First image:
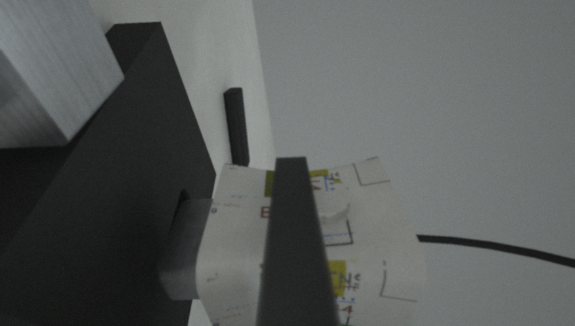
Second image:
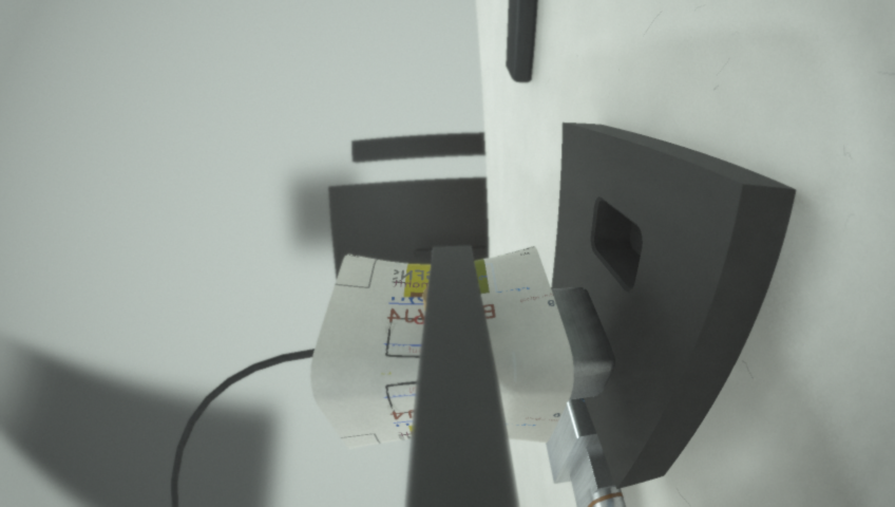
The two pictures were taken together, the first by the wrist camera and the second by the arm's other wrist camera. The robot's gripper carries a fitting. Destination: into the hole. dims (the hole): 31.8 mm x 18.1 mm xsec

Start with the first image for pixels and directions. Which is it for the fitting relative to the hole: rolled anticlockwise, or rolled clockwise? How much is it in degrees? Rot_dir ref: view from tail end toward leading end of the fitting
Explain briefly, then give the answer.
Across its leading end, its midline runs from x=162, y=288 to x=189, y=213
Matched to the hole, that would run from x=165, y=292 to x=187, y=208
So it's rolled about 12° clockwise
Final answer: clockwise, 12°
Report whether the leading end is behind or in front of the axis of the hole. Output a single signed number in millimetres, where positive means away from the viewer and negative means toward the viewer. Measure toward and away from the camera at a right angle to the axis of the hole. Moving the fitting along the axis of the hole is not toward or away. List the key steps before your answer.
The first image: leading end at x=177, y=246, hole at x=181, y=229
The second image: leading end at x=593, y=339, hole at x=612, y=240
Let g be the gap along the axis, d the offset away from the first image's camera, and s the offset downward in the first image
s ≈ 6.2 mm
In the first image it looks -1.0 mm out along the axis: 0.93 g + 0.37 d - 0.01 s = -1.0
In the second image it looks 27.5 mm across the axis (down is positive): -1.0 d - 0.05 s = 27.5
Solving: g = 10.1 mm, d = -27.8 mm
Final answer: -27.8
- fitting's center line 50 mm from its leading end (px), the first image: x=328, y=240
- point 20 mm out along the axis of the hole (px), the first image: x=227, y=227
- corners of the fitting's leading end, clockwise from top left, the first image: x=183, y=198, x=194, y=227, x=170, y=301, x=153, y=272
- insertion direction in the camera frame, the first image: [-1.00, 0.04, 0.01]
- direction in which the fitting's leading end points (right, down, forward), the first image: [-1.00, 0.04, 0.01]
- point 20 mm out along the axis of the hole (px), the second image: x=551, y=242
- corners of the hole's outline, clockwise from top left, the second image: x=596, y=196, x=642, y=232, x=630, y=293, x=590, y=246
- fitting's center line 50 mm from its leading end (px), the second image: x=414, y=351
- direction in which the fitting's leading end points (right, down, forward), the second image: [1.00, -0.04, -0.01]
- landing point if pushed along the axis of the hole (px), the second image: x=623, y=335
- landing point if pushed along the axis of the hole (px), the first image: x=147, y=247
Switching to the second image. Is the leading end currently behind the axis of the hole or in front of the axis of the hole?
in front
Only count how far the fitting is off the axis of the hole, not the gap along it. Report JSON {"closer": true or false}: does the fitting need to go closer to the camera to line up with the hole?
{"closer": false}
